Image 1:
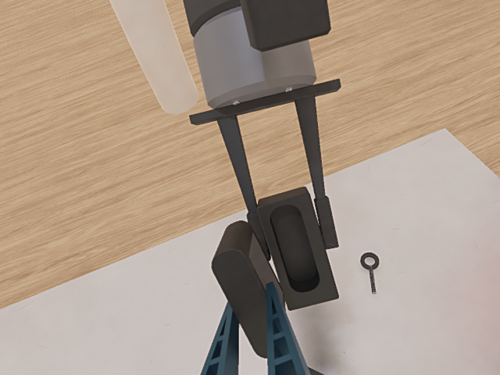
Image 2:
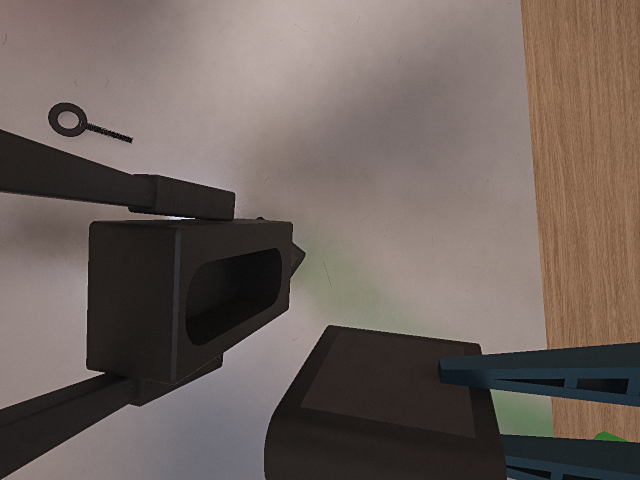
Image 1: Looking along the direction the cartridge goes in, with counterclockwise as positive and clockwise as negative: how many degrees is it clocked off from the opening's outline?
8°

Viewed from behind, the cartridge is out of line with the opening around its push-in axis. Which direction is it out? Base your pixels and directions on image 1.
Counterclockwise

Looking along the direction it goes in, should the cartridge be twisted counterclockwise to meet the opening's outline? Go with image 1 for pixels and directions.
No.

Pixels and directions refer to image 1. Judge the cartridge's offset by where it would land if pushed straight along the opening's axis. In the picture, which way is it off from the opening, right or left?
left

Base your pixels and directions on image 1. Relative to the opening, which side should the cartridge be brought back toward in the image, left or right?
Right

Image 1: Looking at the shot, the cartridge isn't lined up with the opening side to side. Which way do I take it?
Right
